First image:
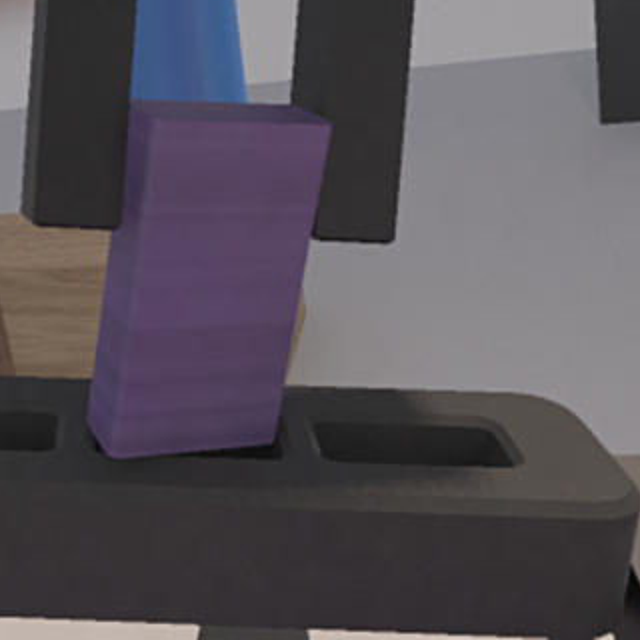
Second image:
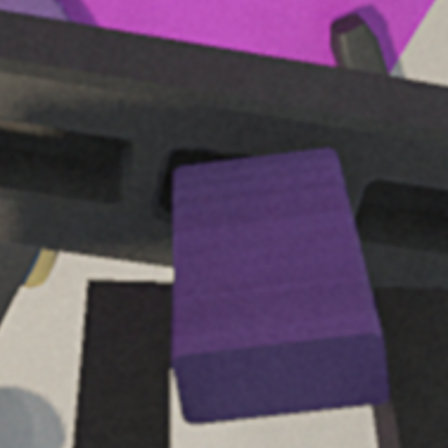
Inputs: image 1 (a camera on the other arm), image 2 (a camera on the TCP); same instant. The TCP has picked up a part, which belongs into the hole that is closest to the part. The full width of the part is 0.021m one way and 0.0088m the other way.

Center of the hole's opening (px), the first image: x=186, y=430
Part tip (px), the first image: x=180, y=429
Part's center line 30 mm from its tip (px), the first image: x=218, y=185
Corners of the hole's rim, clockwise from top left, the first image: x=95, y=406, x=273, y=412, x=286, y=455, x=93, y=448
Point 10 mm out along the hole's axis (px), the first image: x=190, y=353
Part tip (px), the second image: x=258, y=187
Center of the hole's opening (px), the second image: x=246, y=195
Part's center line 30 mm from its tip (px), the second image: x=274, y=330
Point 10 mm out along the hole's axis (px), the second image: x=257, y=238
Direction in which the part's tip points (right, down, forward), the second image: [0.02, -0.38, 0.93]
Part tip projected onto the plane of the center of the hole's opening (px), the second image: x=256, y=183
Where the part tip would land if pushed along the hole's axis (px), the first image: x=180, y=438

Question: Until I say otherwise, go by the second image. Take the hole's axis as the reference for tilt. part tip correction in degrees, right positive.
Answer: -5

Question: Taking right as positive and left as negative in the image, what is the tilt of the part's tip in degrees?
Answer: 5°

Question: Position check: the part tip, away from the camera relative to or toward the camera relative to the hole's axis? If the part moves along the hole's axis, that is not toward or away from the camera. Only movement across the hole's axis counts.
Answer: Toward

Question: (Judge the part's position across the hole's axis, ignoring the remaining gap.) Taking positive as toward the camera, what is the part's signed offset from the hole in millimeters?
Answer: +1.4 mm

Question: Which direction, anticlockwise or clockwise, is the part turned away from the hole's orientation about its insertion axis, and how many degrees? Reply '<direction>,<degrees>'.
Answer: anticlockwise,21

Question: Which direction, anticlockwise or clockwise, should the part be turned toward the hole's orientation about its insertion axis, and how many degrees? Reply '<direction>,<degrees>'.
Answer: clockwise,21

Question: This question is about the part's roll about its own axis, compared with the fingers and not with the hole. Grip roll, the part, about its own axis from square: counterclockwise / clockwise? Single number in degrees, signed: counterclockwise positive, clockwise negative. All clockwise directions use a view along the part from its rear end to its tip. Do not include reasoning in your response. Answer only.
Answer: 10

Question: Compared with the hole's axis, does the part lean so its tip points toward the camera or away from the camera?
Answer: Away

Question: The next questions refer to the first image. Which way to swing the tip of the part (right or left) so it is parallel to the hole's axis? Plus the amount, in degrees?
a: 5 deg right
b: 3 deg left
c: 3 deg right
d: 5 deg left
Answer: a
